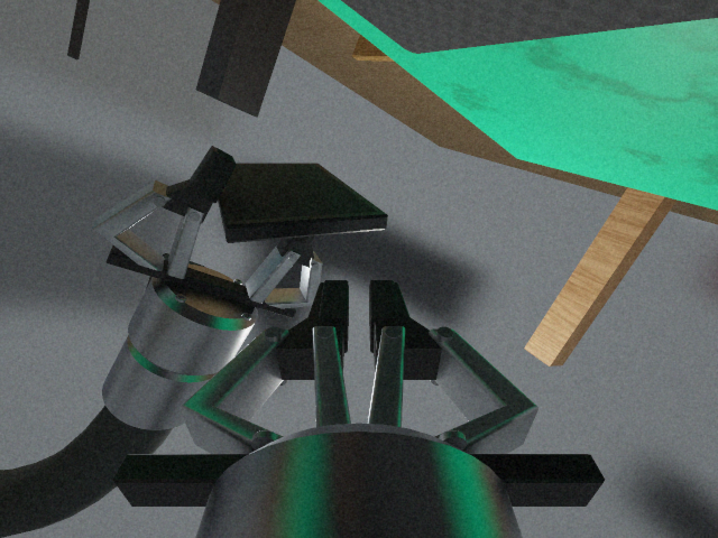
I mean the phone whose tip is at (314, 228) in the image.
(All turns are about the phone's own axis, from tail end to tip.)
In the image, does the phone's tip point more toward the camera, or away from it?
toward
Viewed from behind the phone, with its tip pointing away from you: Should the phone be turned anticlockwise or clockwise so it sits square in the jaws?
anticlockwise
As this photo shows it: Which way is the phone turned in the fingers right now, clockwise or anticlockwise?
anticlockwise
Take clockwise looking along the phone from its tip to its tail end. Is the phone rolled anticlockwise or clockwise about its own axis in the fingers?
anticlockwise
